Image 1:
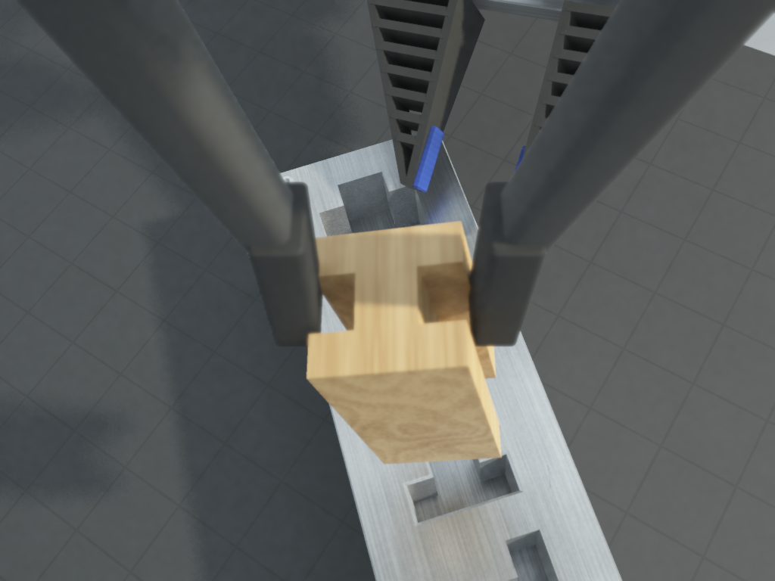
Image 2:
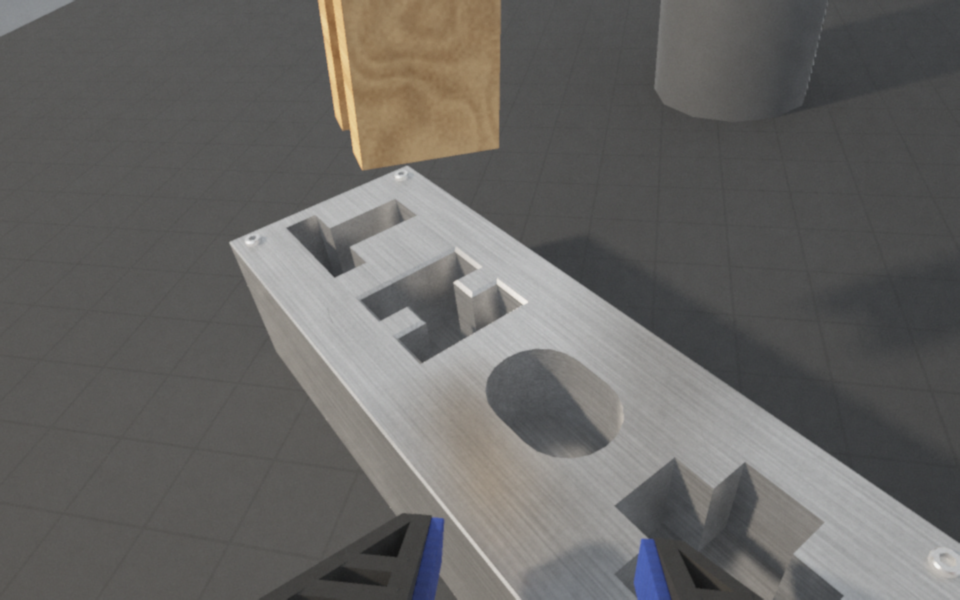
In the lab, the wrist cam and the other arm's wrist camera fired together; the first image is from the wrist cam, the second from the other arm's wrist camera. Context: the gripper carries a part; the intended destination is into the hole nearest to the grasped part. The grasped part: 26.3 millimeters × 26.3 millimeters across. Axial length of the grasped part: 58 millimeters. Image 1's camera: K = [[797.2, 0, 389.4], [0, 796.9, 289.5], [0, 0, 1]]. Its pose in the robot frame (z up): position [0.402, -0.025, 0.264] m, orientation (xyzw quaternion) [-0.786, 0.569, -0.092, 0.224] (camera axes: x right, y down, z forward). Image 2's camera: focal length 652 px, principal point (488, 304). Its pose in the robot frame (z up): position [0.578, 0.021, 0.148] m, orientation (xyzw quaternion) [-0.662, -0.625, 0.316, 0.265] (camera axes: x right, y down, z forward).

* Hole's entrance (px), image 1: (452, 455)
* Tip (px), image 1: (440, 404)
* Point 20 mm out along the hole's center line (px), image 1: (448, 434)
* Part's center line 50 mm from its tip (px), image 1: (395, 316)
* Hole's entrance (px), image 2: (439, 299)
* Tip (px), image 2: (413, 131)
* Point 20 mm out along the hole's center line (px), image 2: (427, 232)
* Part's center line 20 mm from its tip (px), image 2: (405, 26)
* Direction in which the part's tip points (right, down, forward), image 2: [0.00, 0.78, 0.62]
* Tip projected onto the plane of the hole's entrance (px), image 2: (442, 297)
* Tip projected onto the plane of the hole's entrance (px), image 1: (448, 456)

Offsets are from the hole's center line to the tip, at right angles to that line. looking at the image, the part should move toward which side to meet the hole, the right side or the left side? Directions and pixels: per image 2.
the left side

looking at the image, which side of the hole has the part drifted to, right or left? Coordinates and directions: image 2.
right

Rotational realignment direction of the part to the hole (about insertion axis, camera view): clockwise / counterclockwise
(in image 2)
counterclockwise

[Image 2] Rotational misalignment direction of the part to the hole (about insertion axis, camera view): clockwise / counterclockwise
clockwise

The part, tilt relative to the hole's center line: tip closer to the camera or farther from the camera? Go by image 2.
Closer

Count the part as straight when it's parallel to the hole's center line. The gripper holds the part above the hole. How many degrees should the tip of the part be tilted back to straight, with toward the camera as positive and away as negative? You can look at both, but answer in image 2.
-2°

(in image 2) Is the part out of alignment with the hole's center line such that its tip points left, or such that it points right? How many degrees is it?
Left, 6°

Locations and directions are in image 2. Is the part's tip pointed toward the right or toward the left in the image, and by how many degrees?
Toward the left, 6°

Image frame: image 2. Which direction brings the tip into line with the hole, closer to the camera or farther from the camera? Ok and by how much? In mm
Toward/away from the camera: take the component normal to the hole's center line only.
0 mm

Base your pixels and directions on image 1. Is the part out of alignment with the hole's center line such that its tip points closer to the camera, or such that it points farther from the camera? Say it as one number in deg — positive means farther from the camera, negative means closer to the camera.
0
